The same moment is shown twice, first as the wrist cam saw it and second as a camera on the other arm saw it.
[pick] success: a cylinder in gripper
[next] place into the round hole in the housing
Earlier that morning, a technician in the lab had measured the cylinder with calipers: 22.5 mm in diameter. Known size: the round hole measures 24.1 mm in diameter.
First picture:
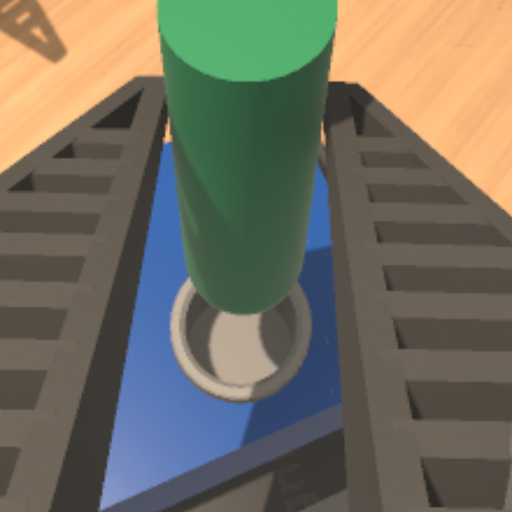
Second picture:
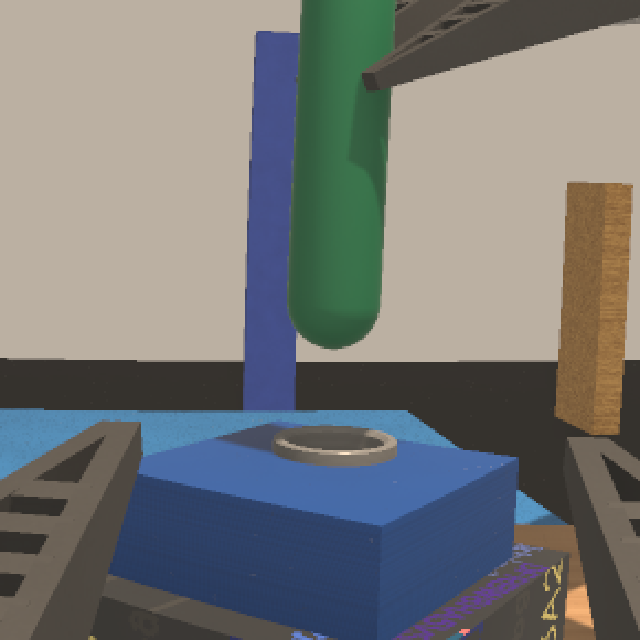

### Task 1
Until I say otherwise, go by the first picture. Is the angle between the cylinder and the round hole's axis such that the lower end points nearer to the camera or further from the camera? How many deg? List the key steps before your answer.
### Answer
Lower end at (244, 272)
50 mm back along its center line: (245, 150)
If it were straight, that would be at (251, 150)
The difference has a component of 0.1 px nearer to the camera
At about 5.85 px/mm, that's 0.1 / 5.85 = 0.0 mm
Its back end leans asin(0.0 / 50) = 0° that way
=> 0°

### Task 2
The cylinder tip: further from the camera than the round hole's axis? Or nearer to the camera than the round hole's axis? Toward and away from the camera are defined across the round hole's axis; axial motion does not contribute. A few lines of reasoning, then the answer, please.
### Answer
The first picture: lower end at (244, 272), round hole at (241, 321)
The second picture: lower end at (331, 347), round hole at (335, 437)
Let g be the gap along the axis, d the offset away from the first picture's camera, and s the offset to the right in the first picture
s ≈ 0.0 mm
In the first picture it looks 8.8 mm out along the axis: 0.31 g + 0.95 d = 8.8
In the second picture it looks 21.6 mm out along the axis: 0.98 g - 0.13 d + 0.18 s = 21.6
Solving: g = 22.3 mm, d = 2.0 mm
=> further
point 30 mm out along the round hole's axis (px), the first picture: (244, 267)
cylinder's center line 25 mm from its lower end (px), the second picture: (336, 243)
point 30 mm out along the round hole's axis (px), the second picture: (339, 316)
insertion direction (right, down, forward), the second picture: [-0.04, 1.00, 0.05]
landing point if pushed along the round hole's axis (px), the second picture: (328, 438)
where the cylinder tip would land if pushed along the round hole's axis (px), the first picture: (241, 312)
